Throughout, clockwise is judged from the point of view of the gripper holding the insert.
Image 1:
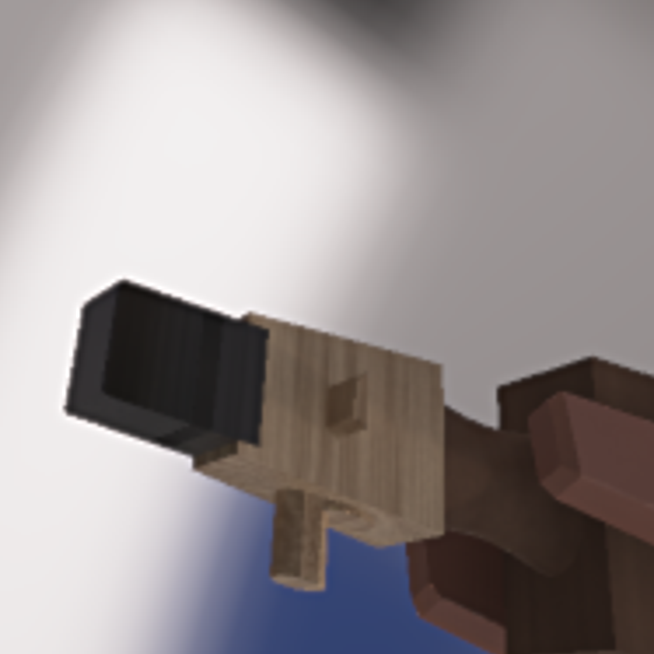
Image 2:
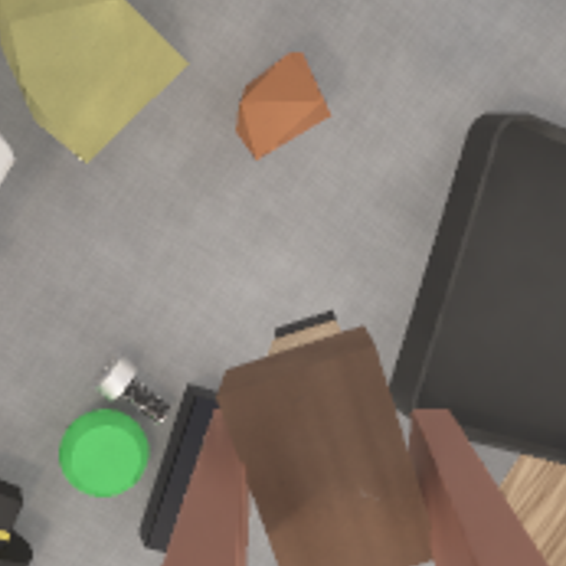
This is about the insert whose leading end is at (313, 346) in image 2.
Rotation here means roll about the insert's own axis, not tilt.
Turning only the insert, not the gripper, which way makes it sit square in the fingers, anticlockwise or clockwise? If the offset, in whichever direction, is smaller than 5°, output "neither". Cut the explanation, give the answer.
clockwise
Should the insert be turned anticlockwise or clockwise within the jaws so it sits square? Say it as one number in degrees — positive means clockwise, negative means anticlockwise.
+18
